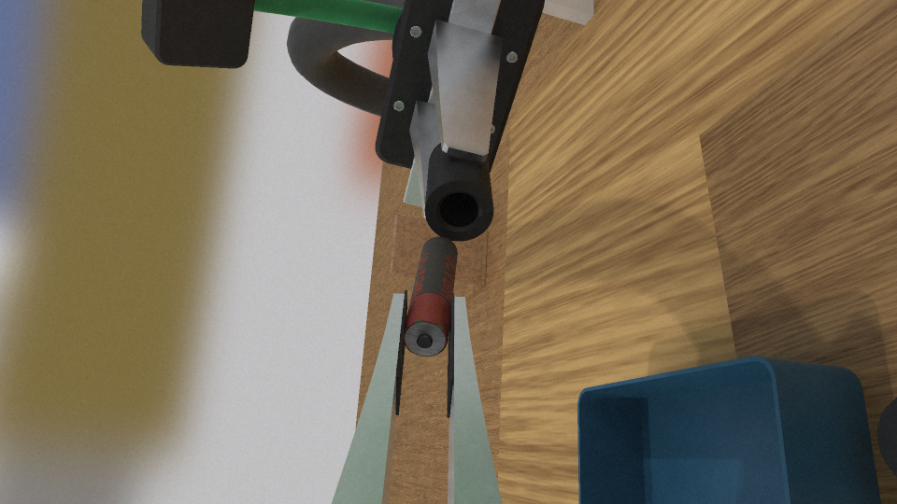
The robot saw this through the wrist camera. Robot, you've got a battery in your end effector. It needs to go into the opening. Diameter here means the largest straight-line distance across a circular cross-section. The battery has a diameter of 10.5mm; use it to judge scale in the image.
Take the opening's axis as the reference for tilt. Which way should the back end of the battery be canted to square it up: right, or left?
It should be canted right.
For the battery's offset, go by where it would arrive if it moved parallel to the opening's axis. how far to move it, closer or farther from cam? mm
closer, 13 mm
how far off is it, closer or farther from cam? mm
farther, 13 mm
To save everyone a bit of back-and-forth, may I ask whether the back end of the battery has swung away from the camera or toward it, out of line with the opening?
Toward
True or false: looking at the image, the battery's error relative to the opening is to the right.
False
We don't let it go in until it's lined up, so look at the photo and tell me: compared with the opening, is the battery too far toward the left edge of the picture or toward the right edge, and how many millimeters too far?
Toward the left edge, 5 mm
